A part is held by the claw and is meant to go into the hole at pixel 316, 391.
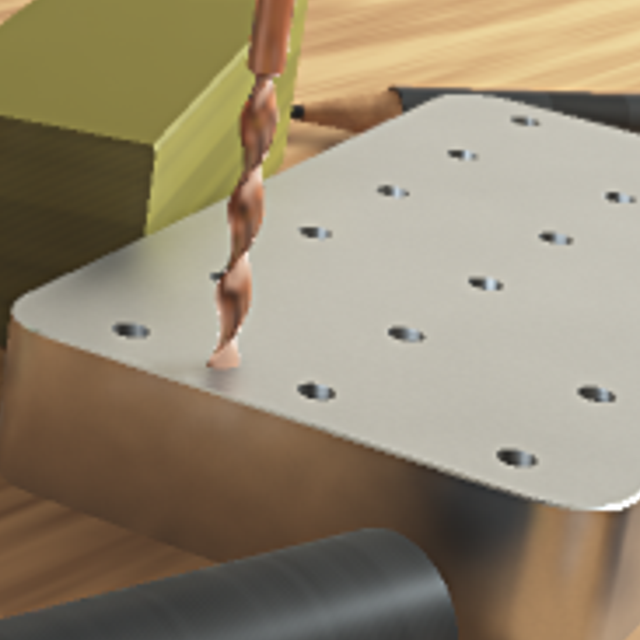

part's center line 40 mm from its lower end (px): (274, 7)
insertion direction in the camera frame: [-0.10, 0.92, 0.38]
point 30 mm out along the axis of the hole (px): (361, 119)
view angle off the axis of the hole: 68°

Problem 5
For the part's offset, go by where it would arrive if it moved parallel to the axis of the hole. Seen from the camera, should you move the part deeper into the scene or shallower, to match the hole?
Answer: Shallower

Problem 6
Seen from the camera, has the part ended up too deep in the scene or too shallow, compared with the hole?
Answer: Too deep
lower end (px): (223, 364)

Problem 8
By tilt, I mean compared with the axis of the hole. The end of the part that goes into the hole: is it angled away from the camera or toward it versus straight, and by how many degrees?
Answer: Away from the camera, 4°
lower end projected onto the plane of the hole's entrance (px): (222, 366)
